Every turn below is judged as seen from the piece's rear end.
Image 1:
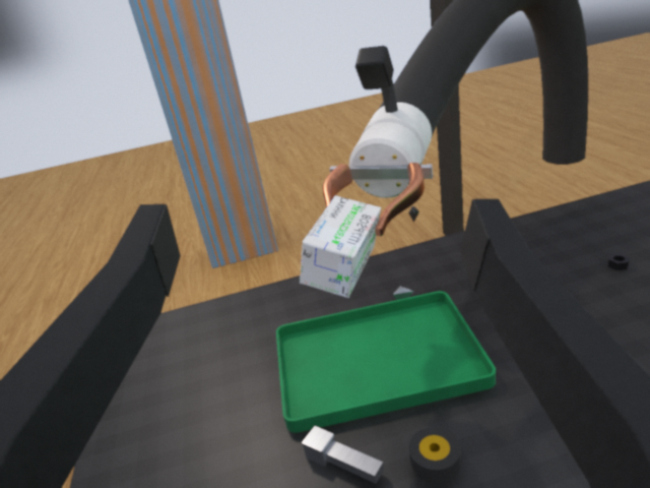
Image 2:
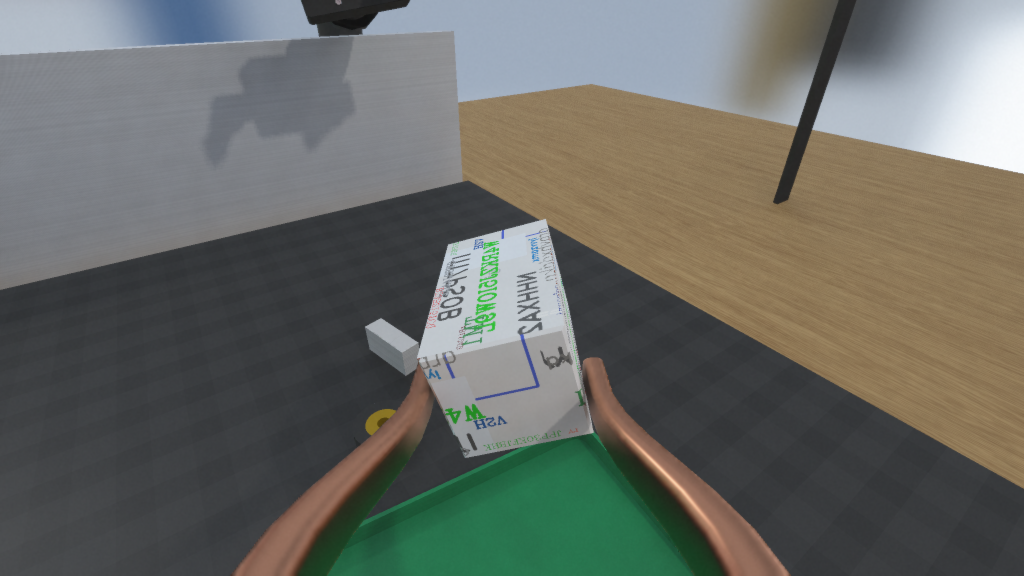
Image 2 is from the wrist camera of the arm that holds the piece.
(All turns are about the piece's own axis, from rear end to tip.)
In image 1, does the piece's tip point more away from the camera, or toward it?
toward
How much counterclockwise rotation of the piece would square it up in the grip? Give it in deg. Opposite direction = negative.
-15.8
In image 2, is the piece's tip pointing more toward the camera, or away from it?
away
